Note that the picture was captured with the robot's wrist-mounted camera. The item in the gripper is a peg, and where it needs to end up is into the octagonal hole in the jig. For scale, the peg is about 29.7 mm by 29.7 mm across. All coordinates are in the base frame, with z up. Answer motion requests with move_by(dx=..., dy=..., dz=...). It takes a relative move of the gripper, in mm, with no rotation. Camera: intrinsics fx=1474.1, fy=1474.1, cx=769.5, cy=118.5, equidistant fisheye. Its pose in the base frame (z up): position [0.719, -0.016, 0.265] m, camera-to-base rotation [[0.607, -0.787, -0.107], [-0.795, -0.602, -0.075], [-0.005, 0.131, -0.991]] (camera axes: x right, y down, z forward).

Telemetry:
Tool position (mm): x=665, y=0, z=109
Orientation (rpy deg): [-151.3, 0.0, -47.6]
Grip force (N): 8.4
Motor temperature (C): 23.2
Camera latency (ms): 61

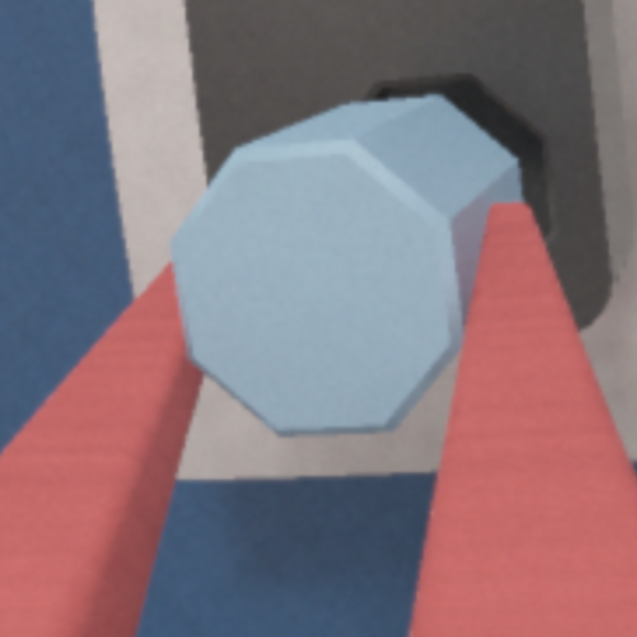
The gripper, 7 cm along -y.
move_by(dx=0, dy=-70, dz=0)
